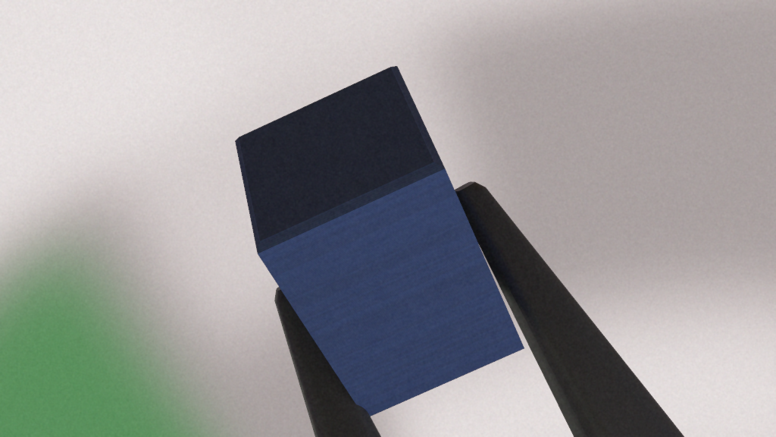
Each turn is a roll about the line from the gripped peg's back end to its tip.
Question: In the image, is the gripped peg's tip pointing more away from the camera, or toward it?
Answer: Toward
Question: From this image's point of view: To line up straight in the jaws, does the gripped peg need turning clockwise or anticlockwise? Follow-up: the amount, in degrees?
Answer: Anticlockwise, 13°
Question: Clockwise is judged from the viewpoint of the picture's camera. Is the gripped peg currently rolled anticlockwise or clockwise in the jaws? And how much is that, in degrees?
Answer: Clockwise, 13°
